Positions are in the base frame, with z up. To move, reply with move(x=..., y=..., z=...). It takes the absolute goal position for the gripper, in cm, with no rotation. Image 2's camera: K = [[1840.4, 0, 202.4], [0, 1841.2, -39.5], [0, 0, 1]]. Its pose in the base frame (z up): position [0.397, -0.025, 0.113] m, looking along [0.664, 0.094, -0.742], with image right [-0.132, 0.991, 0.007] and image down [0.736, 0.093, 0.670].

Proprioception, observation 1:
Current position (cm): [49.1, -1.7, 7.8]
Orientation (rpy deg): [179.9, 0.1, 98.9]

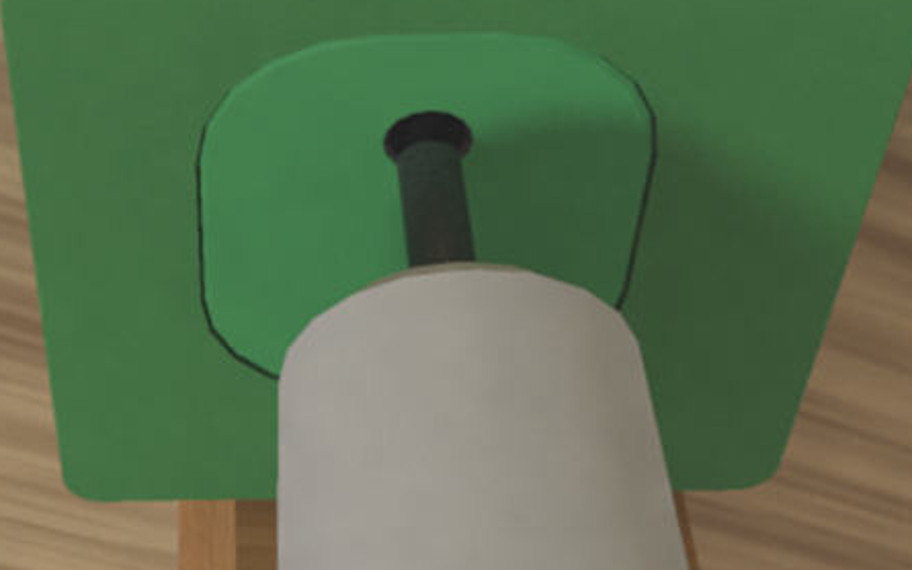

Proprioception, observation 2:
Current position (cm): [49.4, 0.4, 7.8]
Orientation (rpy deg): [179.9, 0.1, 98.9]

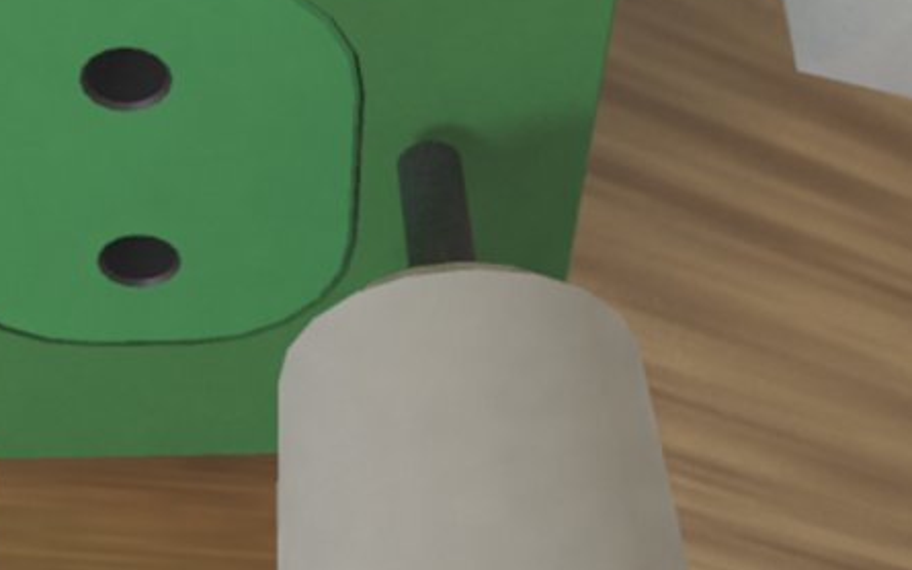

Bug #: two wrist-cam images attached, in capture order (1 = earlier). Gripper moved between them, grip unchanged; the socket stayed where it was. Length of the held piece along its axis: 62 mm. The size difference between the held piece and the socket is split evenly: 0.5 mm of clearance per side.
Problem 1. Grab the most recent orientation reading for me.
[179.9, 0.1, 98.9]
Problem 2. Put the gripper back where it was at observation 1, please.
move(x=49.1, y=-1.7, z=7.8)
